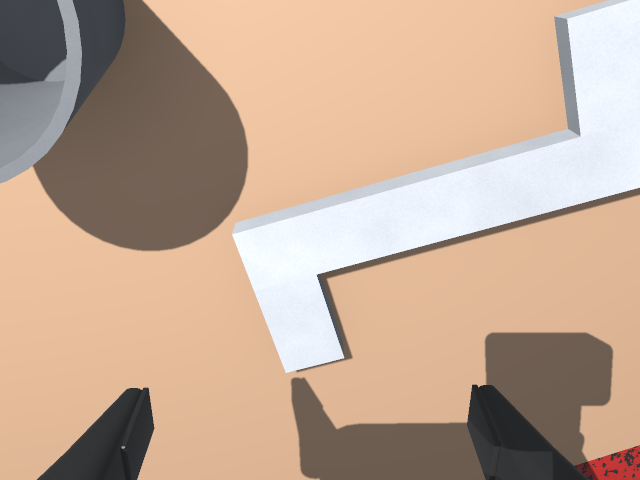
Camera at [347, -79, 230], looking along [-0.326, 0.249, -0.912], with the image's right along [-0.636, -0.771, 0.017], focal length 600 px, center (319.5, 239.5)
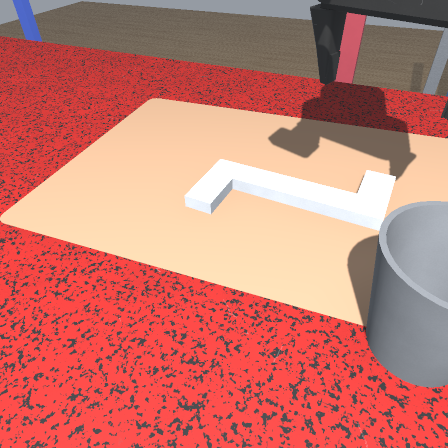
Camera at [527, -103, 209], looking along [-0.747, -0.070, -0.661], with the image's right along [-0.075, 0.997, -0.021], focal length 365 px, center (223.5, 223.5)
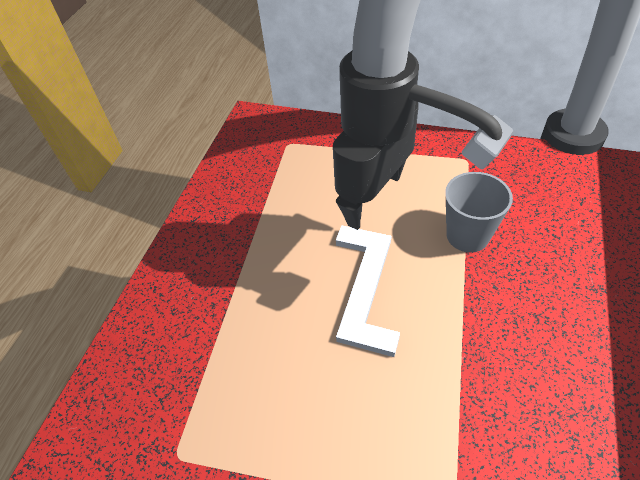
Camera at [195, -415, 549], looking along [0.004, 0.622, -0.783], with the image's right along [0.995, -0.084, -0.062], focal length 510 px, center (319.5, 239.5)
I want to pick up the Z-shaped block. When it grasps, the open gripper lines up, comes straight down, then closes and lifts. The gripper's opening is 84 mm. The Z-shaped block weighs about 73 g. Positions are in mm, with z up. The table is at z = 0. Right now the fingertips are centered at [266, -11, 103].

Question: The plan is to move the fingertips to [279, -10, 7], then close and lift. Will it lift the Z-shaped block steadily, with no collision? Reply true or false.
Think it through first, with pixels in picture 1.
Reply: Open fingertips: [183, 231] and [391, 230]
Their height above the table: 7 mm
Way in: a finger hits the Z-shaped block at [397, 220].
Answer: false
